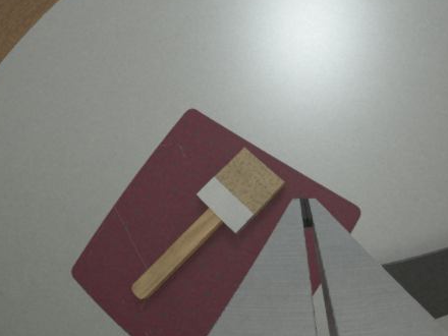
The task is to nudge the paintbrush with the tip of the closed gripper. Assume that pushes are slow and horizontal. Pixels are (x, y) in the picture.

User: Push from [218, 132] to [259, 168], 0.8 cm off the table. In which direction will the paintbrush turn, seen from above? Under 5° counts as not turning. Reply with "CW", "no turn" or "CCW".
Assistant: CW
